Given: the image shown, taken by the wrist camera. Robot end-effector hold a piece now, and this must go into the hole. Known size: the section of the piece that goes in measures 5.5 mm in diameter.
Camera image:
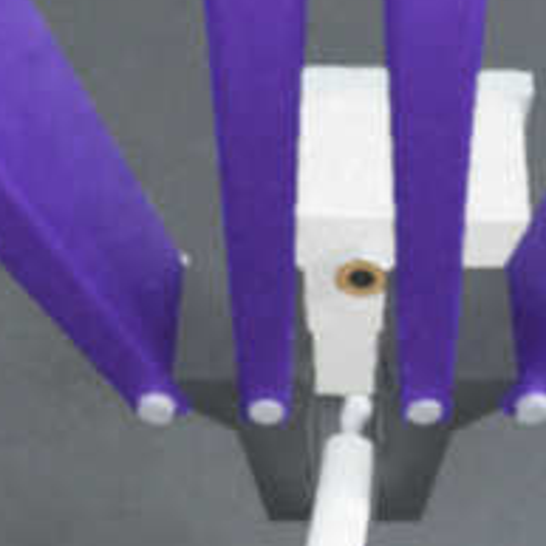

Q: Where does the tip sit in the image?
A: (358, 400)
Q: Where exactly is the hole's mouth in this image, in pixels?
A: (361, 278)
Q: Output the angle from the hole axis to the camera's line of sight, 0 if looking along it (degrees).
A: 48 deg
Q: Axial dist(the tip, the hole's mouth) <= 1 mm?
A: No
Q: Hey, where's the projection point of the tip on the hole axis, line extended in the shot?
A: (357, 390)
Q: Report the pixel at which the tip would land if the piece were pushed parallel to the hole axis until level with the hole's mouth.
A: (362, 290)
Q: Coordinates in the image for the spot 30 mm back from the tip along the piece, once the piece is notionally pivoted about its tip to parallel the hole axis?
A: (353, 542)
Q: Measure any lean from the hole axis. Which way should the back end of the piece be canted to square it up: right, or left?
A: It should be canted right.
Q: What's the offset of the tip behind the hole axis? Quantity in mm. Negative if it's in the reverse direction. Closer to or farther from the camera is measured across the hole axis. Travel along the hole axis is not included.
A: 3.4
